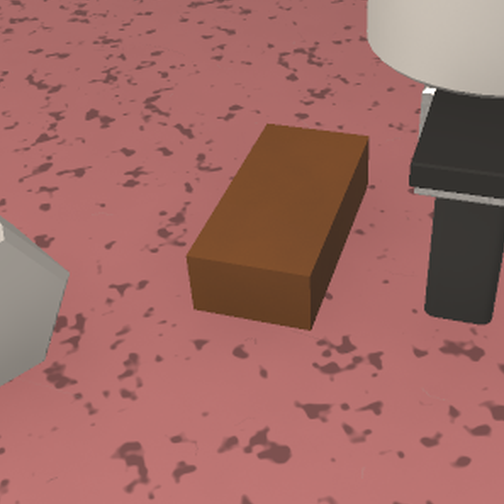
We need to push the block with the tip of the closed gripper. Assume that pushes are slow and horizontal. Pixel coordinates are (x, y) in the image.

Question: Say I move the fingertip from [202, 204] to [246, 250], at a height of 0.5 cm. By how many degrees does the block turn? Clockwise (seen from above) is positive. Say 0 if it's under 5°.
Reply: -19
